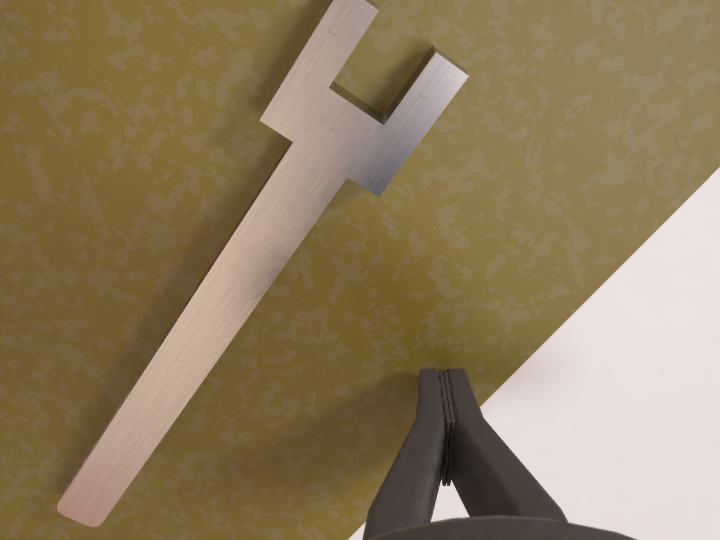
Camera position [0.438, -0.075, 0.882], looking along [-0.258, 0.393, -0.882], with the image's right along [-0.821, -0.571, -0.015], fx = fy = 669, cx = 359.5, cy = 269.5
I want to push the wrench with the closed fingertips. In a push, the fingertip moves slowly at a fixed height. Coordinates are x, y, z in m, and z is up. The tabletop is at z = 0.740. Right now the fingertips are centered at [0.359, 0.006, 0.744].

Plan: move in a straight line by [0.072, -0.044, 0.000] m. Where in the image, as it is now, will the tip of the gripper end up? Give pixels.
[298, 99]

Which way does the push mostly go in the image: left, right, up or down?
up

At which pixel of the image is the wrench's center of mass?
[226, 294]

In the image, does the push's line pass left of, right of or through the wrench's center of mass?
Right of it

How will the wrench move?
It slides, and turns counterclockwise by about 20° (seen from above).
